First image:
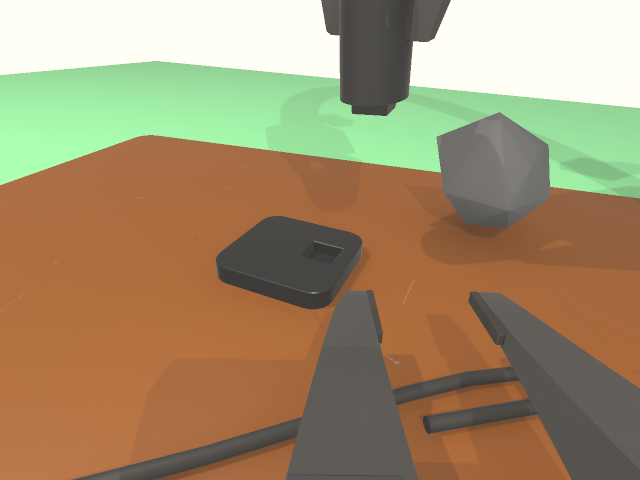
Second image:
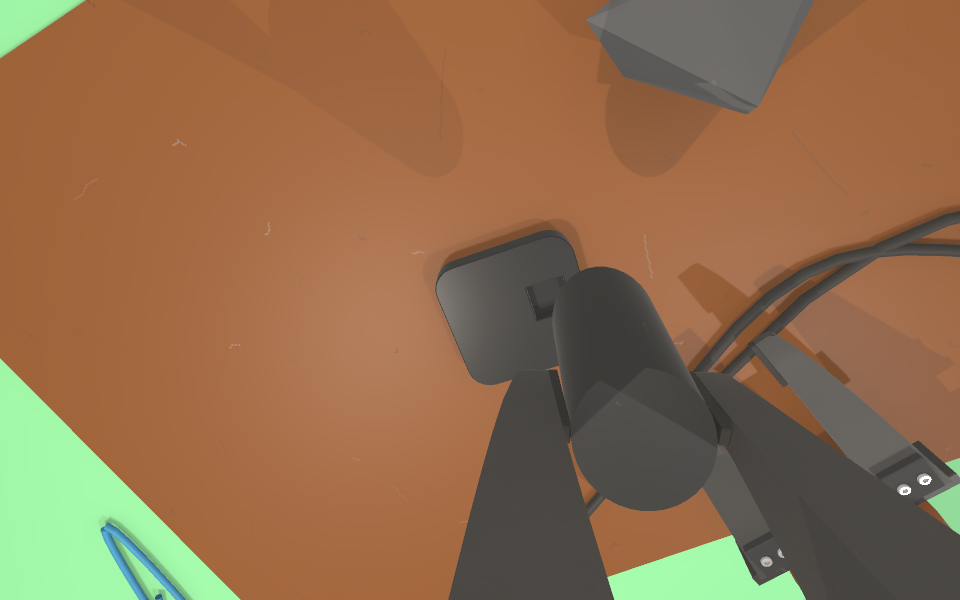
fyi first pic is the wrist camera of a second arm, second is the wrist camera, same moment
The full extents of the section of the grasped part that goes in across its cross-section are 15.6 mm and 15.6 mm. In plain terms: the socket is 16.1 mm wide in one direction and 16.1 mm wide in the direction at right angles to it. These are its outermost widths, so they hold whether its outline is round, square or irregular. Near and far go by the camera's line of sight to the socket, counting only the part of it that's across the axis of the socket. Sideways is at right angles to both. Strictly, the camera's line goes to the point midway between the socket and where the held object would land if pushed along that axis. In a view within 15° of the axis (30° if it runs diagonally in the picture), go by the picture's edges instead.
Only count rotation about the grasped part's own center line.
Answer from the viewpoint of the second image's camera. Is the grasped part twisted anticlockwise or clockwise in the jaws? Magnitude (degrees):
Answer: 22 degrees anticlockwise
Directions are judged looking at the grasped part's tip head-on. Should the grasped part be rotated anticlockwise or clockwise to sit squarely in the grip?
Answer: Anticlockwise
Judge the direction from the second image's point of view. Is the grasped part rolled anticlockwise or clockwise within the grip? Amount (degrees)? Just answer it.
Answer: 22 degrees anticlockwise
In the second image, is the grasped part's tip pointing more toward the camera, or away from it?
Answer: Away
